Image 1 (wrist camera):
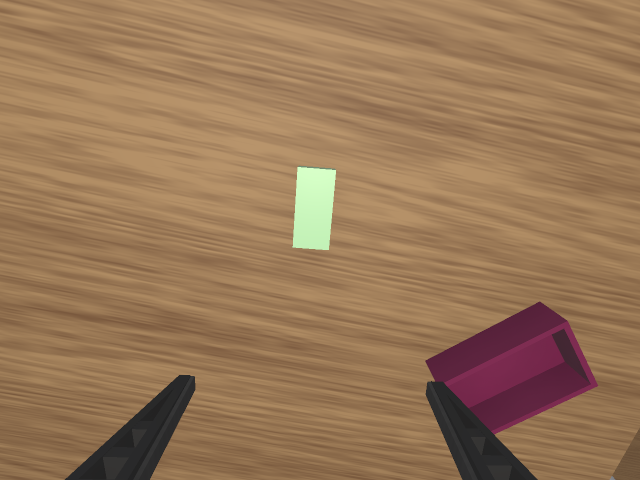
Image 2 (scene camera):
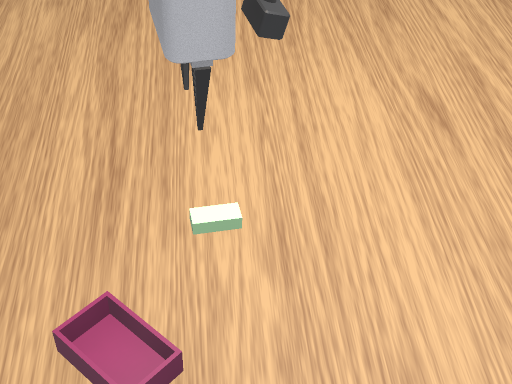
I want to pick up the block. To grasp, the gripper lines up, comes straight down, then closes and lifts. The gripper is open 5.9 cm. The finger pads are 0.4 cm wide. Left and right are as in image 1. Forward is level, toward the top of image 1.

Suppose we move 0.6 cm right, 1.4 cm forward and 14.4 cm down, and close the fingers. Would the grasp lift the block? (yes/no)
yes
